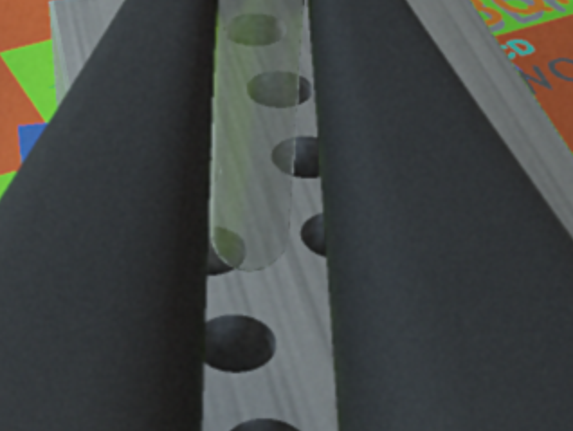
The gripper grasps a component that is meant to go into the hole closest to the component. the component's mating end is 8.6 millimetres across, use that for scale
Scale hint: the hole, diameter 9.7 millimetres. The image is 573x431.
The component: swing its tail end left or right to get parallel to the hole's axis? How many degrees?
2 degrees left
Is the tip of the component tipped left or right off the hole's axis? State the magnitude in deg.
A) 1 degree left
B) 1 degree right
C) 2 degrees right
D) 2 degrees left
D
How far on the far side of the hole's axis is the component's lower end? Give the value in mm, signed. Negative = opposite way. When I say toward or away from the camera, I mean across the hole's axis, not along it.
0
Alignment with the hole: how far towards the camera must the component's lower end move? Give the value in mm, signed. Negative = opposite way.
0
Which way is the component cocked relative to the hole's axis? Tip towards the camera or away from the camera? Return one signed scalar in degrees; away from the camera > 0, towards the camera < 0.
2
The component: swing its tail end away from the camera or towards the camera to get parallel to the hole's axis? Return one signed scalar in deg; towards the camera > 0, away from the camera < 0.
-2
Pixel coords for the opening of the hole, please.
(234, 343)
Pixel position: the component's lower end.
(248, 260)
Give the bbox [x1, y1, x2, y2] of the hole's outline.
[193, 314, 276, 373]
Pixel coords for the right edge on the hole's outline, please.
(276, 343)
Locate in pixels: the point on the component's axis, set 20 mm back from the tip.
(254, 117)
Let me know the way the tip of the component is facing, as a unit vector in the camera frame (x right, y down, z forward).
[0.02, 0.82, 0.57]
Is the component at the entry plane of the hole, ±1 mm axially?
No
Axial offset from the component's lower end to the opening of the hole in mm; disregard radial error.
12 mm
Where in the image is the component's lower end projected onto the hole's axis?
(234, 260)
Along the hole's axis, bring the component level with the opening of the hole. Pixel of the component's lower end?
(247, 343)
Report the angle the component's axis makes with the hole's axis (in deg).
3
